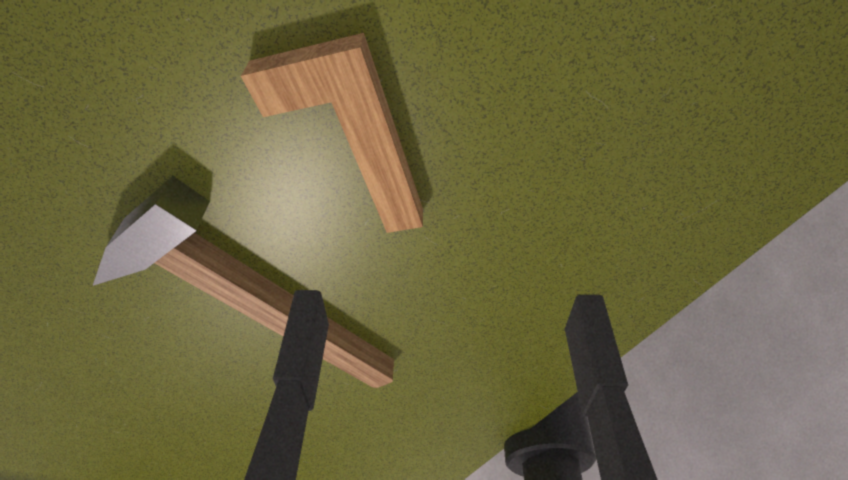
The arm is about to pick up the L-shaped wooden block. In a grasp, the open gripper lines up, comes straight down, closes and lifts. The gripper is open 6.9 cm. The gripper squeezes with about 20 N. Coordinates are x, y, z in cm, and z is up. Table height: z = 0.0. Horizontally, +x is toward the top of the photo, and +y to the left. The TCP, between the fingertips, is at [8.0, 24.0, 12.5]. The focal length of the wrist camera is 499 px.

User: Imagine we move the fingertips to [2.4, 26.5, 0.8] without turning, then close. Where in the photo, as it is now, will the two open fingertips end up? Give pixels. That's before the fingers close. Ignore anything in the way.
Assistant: [327, 188] and [457, 190]

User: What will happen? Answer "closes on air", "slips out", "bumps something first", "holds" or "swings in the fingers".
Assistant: holds
